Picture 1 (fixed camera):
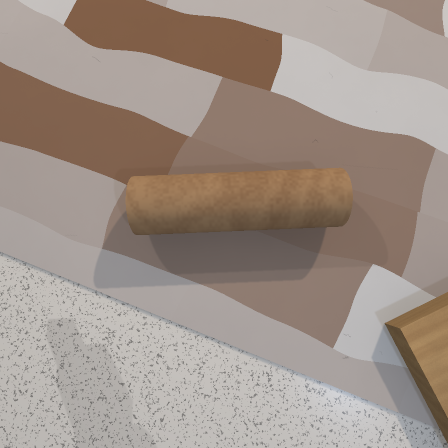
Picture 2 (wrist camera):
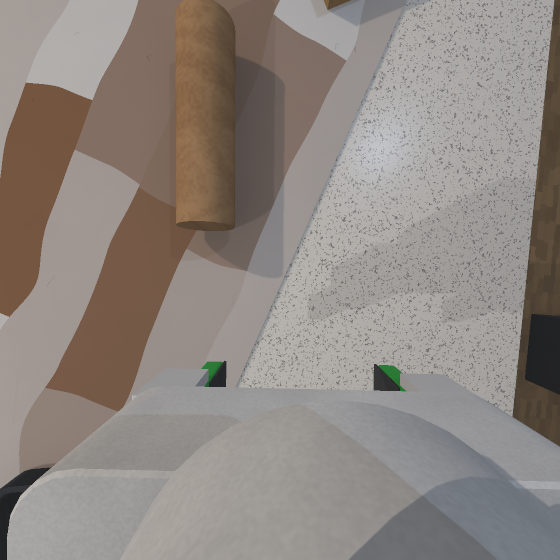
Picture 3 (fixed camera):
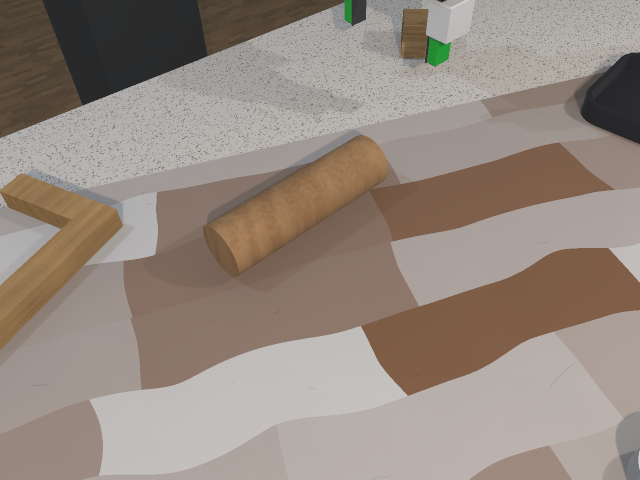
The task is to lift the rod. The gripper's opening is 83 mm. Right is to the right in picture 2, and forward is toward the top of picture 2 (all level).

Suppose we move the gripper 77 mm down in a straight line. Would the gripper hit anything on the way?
Yes.
